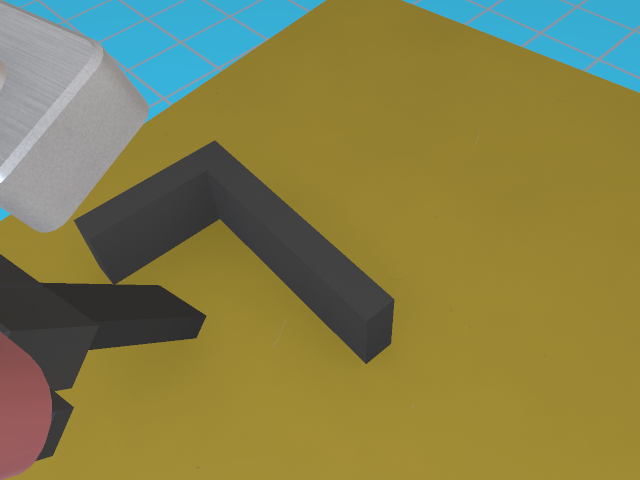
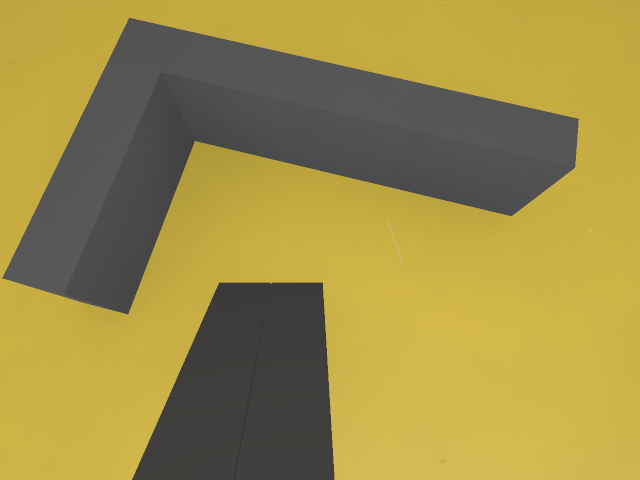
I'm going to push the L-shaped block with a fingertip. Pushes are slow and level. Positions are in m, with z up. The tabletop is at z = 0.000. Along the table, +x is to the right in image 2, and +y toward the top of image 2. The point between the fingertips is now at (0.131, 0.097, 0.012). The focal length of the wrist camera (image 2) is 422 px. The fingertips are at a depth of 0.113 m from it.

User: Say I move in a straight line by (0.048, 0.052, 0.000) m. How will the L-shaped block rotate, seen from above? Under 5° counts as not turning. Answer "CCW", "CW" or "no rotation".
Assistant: CCW

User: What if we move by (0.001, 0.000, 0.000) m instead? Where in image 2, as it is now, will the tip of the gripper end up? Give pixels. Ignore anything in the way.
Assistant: (274, 298)
